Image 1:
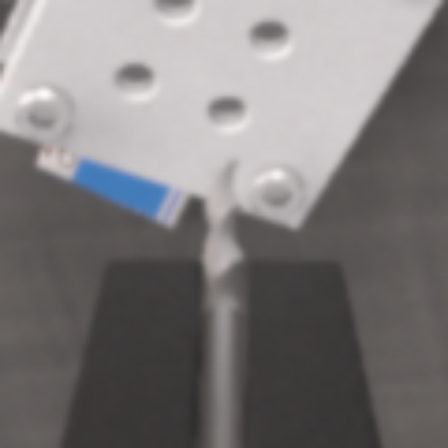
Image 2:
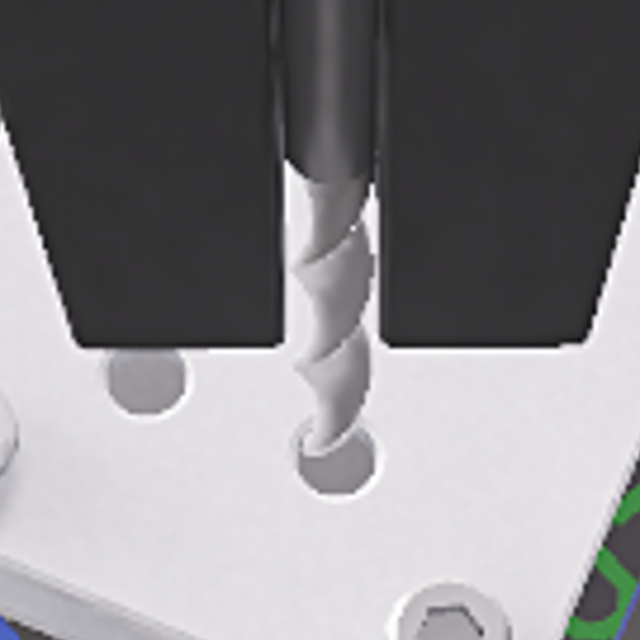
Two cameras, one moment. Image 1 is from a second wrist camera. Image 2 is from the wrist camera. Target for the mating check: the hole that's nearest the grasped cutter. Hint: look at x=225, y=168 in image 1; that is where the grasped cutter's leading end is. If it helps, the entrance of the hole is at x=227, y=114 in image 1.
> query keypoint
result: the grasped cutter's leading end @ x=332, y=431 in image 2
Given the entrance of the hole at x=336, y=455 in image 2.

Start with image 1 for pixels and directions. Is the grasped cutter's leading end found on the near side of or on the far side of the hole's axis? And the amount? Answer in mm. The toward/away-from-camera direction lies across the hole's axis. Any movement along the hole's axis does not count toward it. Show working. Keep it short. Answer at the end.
Image 1: leading end at x=225, y=168, hole at x=227, y=114
Image 2: leading end at x=332, y=431, hole at x=336, y=455
Let g be the gap along the axis, d the offset away from image 1's camera, and s the offset to the right in image 1
s ≈ -0.4 mm
In image 1 it looks 5.9 mm out along the axis: 0.61 g + 0.79 d = 5.9
In image 2 it looks 1.2 mm out along the axis: 0.27 g - 0.96 d + 0.08 s = 1.2
Solving: g = 8.3 mm, d = 1.1 mm
Answer: 1.1 mm to the far side

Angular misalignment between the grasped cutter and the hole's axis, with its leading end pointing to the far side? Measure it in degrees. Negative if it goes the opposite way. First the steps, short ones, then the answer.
If it were straight, the grasped cutter would be seen about 40° from end-on
It's seen about 30° from end-on
Its tail end leans 40 - 30 = 10° to the near side, so its leading end points to the far side
Answer: 10

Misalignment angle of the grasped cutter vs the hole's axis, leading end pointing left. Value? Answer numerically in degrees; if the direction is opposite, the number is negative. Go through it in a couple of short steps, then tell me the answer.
Leading end at x=225, y=168
30 mm back along its center line: x=223, y=333
If it were straight, that would be at x=228, y=373
The difference has a component of 4.2 px left
At about 10.77 px/mm, that's 4.2 / 10.77 = 0.4 mm
Its tail end leans asin(0.4 / 30) = 1° that way, so its leading end points right
Answer: -1
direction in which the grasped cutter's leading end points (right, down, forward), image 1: [-0.04, -0.40, 0.91]
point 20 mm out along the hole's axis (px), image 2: x=343, y=342
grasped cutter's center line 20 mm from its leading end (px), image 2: x=331, y=241
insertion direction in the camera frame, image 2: [-0.05, 0.23, 0.97]
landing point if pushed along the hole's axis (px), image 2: x=330, y=473
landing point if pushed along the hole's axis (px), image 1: x=224, y=121
